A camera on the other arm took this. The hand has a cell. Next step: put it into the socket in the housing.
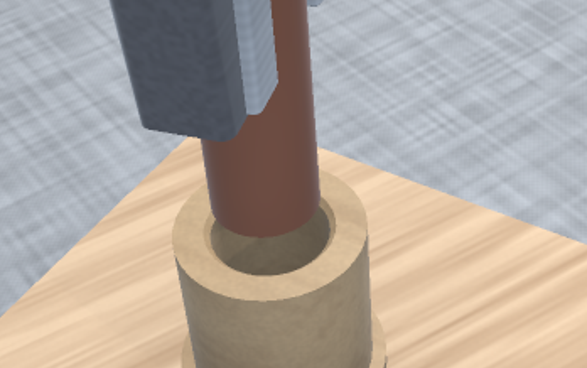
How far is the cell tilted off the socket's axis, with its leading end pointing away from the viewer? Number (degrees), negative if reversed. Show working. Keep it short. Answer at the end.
Leading end at x=265, y=200
10 mm back along its center line: x=259, y=142
If it were straight, that would be at x=259, y=142
The difference has a component of 0.3 px away from the viewer
At about 5.2 px/mm, that's 0.3 / 5.2 = 0.1 mm
Its tail end leans asin(0.1 / 10) = 1° that way, so its leading end points toward the viewer
Answer: -1
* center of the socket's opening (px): x=269, y=227
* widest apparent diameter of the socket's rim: 121 px
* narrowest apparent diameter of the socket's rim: 84 px
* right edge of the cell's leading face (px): x=320, y=194
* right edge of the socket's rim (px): x=329, y=220
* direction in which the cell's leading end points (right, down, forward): [0.04, 0.76, 0.65]
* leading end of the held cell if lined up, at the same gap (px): x=267, y=202
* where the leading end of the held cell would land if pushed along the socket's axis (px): x=268, y=225
